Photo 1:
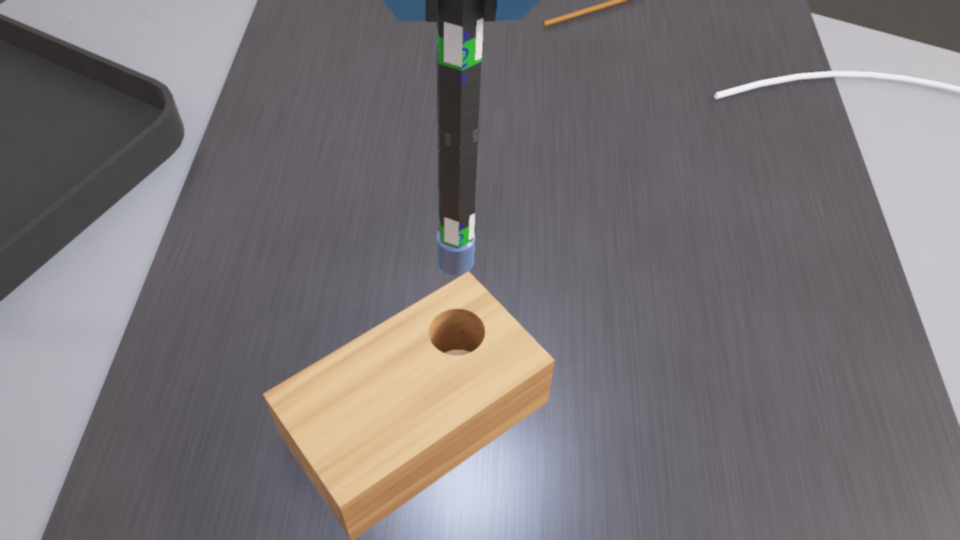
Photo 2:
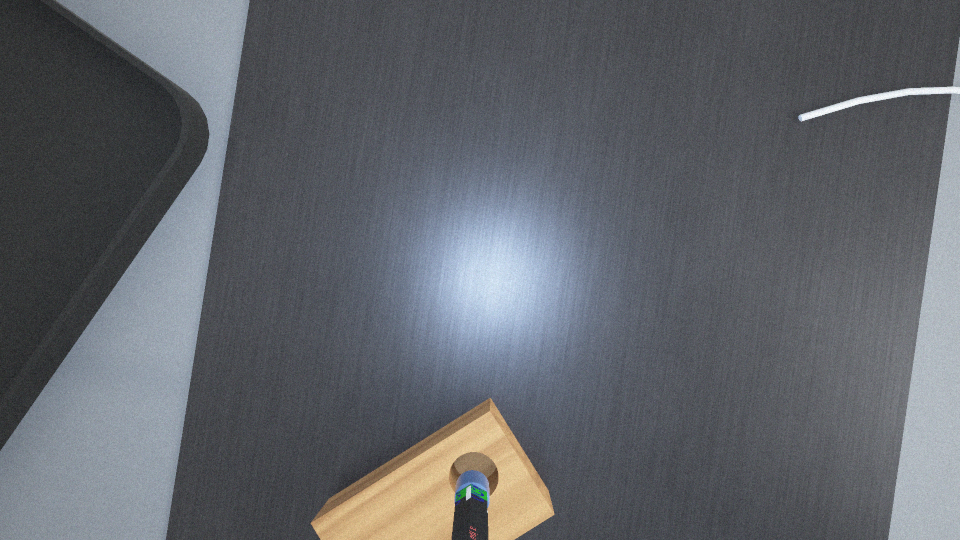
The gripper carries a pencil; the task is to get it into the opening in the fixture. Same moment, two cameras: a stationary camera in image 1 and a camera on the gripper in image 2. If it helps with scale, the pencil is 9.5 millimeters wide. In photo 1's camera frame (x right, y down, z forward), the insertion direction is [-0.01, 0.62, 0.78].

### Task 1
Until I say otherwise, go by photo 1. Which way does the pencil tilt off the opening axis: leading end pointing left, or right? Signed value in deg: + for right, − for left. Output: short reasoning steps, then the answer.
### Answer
Leading end at (455, 263)
50 mm back along its center line: (457, 120)
If it were straight, that would be at (452, 115)
The difference has a component of 5.6 px right
At about 4.7 px/mm, that's 5.6 / 4.7 = 1.2 mm
Its rear end leans asin(1.2 / 50) = 1° that way, so its leading end points left
Answer: -1
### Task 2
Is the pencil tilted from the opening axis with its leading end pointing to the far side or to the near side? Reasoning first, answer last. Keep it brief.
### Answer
If it were straight, the pencil would be seen about 39° from end-on
It's seen about 37° from end-on
Its rear end leans 39 - 37 = 2° to the near side, so its leading end points to the far side
Answer: Far side
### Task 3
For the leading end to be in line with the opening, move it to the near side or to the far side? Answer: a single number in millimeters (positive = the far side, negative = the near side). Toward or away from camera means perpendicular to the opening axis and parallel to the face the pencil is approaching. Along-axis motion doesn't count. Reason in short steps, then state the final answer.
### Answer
Photo 1: leading end at (455, 263), opening at (456, 331)
Photo 2: leading end at (472, 485), opening at (473, 476)
Let g be the gap along the axis, d the offset away from photo 1's camera, and s the offset to the right in photo 1
s ≈ 0.1 mm
In photo 1 it looks 17.9 mm out along the axis: 0.56 g + 0.83 d = 17.9
In photo 2 it looks 2.4 mm out along the axis: 0.29 g - 0.95 d - 0.04 s = 2.4
Solving: g = 24.6 mm, d = 5.0 mm
Answer: -5.0
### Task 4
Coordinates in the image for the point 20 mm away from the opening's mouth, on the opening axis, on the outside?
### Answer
(455, 289)
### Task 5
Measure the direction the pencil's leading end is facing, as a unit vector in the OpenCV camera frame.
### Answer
[-0.03, 0.60, 0.80]
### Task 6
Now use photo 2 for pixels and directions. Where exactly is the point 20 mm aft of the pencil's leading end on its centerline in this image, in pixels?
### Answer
(471, 513)
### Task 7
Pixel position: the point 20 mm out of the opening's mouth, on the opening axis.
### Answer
(471, 497)
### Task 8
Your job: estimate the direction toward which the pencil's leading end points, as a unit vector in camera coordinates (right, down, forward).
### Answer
[0.00, -0.01, 1.00]
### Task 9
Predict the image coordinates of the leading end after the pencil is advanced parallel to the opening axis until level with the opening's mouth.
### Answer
(475, 461)
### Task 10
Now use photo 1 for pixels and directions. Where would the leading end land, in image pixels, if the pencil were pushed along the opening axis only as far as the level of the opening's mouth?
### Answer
(456, 317)
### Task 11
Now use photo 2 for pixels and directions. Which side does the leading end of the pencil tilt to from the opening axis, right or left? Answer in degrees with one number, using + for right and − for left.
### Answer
-1
